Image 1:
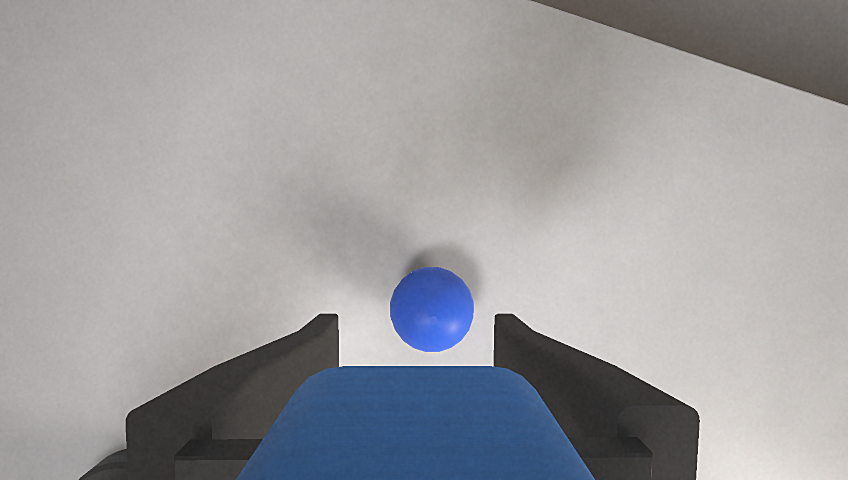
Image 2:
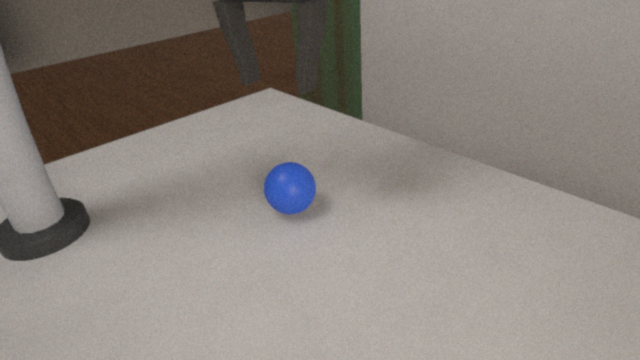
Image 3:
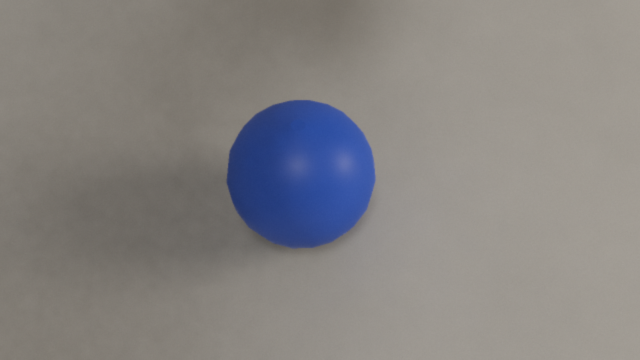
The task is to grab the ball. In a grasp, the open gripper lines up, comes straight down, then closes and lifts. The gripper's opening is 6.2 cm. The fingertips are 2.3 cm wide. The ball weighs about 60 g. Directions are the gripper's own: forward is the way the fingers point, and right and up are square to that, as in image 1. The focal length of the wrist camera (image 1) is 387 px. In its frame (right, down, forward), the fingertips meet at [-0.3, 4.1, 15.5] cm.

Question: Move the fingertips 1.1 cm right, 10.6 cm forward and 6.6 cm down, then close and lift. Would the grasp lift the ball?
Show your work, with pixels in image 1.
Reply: Open fingertips: [387, 383] and [478, 382]
Their height above the table: 3.4 cm
Way in: clear.
Between the pads: nothing. They close 1.1 cm to the side of it.
Answer: No
